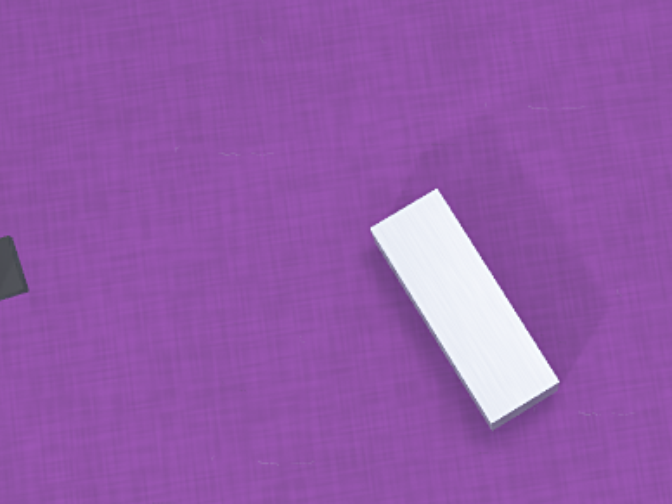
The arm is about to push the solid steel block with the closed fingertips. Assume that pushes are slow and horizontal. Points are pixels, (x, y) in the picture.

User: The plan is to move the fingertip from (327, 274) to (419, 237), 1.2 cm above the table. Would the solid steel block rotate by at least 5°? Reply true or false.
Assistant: true
